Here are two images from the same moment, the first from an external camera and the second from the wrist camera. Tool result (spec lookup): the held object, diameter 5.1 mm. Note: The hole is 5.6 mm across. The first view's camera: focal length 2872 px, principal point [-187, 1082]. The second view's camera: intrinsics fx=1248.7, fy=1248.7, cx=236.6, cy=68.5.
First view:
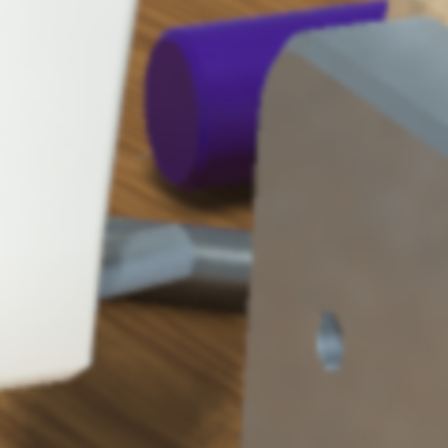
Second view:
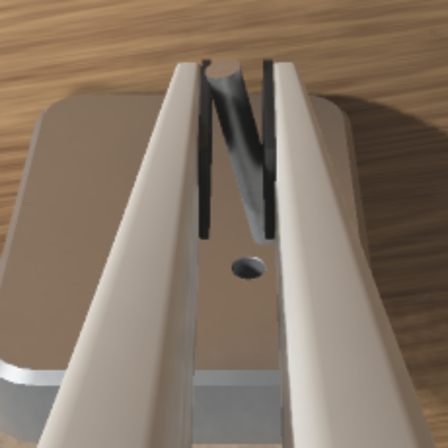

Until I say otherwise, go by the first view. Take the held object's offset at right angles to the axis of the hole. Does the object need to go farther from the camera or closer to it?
Farther from the camera, by 1.1 mm.
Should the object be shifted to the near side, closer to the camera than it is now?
No
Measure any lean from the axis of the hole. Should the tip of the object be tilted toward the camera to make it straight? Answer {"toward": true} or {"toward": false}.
{"toward": true}
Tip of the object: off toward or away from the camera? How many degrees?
Away, 12°
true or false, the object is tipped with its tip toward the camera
false
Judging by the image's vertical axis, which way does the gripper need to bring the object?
Down
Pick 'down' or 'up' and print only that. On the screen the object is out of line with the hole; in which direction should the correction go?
down
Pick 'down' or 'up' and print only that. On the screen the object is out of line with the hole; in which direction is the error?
up
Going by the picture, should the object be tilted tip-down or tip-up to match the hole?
tip-down
